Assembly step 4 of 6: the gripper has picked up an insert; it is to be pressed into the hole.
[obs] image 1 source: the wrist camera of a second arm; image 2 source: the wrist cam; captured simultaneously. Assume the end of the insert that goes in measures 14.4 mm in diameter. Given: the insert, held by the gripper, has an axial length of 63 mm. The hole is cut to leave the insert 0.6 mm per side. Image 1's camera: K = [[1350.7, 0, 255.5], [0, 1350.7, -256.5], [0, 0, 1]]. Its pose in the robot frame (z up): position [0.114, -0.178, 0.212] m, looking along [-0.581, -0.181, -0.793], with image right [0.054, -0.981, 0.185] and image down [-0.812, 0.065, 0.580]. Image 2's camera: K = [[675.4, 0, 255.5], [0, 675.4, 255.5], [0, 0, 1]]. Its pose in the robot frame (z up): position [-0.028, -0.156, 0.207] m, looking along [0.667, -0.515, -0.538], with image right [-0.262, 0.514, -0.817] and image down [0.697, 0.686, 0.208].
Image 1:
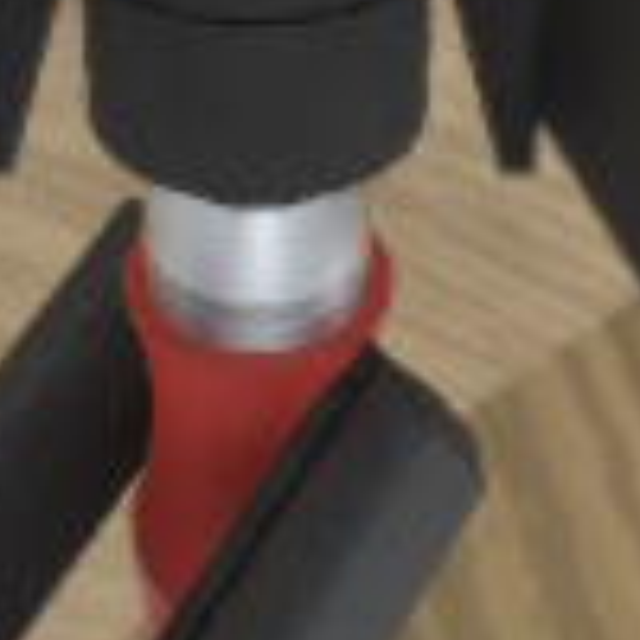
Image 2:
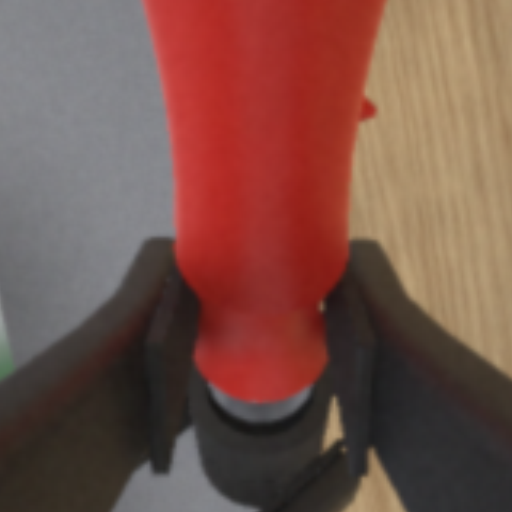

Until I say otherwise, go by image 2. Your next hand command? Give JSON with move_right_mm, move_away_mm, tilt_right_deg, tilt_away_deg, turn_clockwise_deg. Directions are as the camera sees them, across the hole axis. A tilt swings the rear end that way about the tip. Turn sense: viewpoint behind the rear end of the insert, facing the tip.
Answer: {"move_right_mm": 0.0, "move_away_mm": 0.0, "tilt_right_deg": 0, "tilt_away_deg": 0, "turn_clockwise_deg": 0}
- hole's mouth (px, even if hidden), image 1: [257, 96]
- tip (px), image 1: [257, 138]
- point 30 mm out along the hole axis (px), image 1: [259, 480]
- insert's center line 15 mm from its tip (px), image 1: [258, 336]
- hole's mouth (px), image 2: [260, 383]
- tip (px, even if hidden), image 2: [260, 374]
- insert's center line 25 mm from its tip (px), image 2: [261, 267]
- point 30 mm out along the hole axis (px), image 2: [261, 256]
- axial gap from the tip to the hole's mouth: 3.0 mm
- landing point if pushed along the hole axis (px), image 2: [260, 383]
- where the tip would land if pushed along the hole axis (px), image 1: [257, 96]
